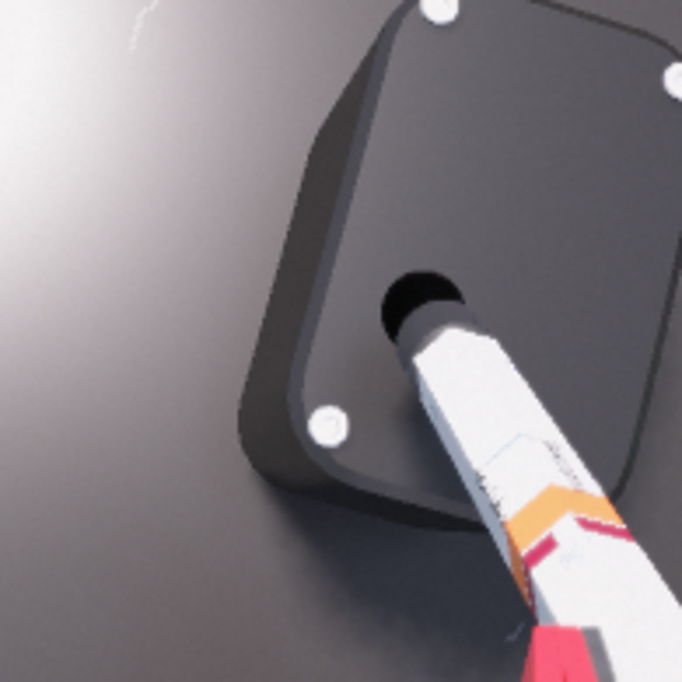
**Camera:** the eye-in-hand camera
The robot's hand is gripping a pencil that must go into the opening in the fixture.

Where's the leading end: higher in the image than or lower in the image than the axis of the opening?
Lower
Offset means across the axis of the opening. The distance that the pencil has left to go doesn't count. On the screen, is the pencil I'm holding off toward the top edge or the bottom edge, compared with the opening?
bottom
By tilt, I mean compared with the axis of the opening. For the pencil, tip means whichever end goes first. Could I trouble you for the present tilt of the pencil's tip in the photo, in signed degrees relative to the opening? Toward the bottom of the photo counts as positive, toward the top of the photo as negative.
-25°
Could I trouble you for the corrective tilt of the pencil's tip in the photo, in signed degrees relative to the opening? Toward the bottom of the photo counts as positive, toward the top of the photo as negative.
+25°
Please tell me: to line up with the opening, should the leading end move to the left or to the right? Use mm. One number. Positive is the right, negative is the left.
2
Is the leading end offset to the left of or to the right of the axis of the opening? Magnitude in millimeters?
2 mm left
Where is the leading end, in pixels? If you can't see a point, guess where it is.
(439, 340)
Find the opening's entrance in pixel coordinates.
(424, 313)
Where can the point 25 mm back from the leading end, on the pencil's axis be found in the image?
(496, 434)
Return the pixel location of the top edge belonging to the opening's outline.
(422, 270)
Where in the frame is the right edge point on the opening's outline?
(466, 313)
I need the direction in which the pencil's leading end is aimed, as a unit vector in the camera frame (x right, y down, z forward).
[-0.02, -0.26, 0.96]
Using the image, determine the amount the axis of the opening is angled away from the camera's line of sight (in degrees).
13
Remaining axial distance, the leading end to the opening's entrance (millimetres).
Can't tell exactly from nearly end-on: roughly 11 to 31 mm. A look from the side would settle it.
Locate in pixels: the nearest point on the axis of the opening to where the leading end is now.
(454, 296)
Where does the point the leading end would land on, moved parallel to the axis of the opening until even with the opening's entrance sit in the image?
(409, 354)
